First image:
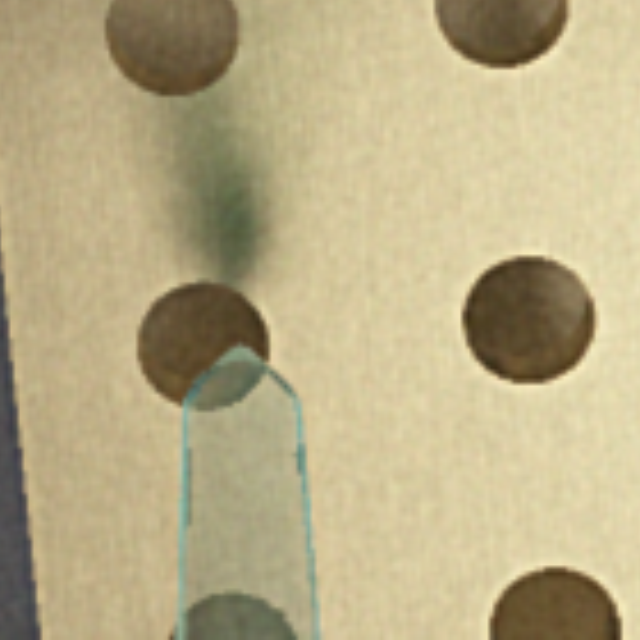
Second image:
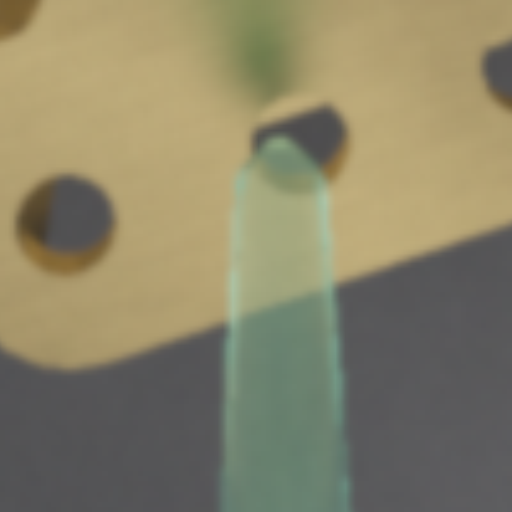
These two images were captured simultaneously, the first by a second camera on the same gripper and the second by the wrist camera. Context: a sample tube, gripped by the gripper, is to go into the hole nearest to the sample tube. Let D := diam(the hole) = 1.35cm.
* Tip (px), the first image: [240, 360]
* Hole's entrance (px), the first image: [203, 346]
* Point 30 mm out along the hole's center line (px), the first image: [200, 563]
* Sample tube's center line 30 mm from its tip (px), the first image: [246, 567]
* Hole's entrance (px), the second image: [300, 144]
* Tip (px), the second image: [279, 147]
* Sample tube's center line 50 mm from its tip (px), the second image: [284, 440]
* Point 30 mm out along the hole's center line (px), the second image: [322, 289]
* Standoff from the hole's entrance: 6.1 mm
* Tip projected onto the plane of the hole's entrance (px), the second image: [276, 123]
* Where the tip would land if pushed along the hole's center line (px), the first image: [239, 322]
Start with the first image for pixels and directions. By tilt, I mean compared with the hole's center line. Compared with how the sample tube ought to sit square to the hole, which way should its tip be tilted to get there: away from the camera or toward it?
Toward it
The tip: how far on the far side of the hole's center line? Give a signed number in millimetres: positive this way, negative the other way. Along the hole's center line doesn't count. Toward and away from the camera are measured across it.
-2.5
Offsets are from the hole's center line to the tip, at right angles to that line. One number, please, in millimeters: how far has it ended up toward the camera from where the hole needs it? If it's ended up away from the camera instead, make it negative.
+2.5 mm
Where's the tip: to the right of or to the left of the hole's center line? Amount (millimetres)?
Right, 3.6 mm
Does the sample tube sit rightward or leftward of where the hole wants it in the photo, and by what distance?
Rightward, 3.6 mm
